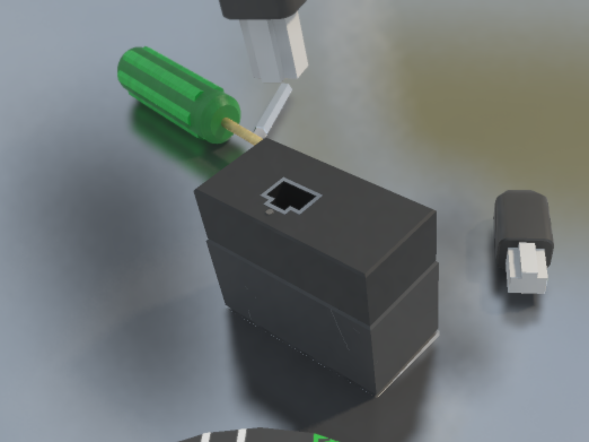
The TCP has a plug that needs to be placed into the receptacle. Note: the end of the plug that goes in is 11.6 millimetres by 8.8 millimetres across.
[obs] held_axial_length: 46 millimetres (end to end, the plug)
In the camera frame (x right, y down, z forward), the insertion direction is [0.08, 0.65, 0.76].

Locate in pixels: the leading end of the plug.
[281, 72]
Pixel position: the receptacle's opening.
[291, 195]
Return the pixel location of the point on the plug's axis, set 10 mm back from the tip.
[271, 30]
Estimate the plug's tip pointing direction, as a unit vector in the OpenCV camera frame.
[0.15, 0.71, 0.69]
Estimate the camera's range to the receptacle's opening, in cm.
20.7 cm
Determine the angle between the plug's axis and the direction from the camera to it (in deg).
67
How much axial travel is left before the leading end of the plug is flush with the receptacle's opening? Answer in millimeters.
34 mm
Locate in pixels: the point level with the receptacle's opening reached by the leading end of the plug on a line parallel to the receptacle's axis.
[300, 189]
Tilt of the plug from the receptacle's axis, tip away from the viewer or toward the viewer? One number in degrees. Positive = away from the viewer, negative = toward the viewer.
-6
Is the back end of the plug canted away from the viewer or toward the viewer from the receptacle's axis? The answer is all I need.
away
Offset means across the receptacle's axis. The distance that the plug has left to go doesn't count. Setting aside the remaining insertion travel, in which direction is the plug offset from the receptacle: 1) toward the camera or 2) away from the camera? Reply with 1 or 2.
2
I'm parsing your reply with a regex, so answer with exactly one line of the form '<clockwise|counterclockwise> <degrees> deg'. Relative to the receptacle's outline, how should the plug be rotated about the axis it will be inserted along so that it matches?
clockwise 19 deg
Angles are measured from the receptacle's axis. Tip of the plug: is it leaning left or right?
Right.
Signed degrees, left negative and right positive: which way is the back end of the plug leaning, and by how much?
-3°
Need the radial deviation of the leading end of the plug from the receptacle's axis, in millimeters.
3
